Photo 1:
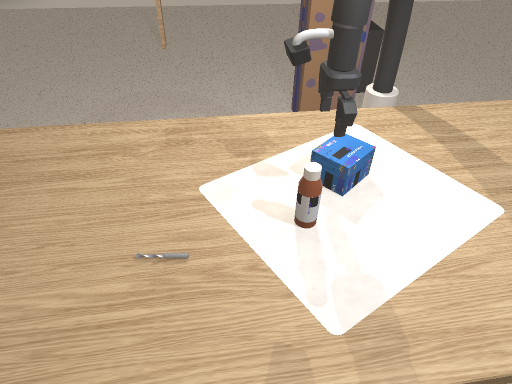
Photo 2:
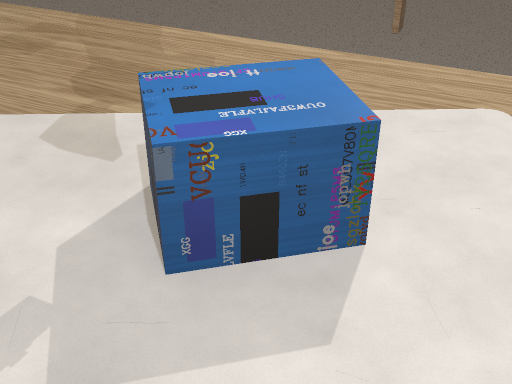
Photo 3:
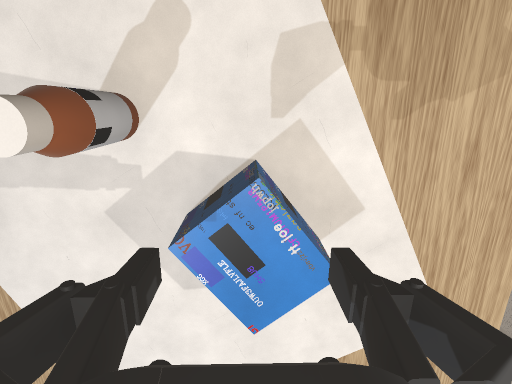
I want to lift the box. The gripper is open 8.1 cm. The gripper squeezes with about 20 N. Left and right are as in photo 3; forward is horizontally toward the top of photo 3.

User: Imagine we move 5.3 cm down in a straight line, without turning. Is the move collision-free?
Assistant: Yes
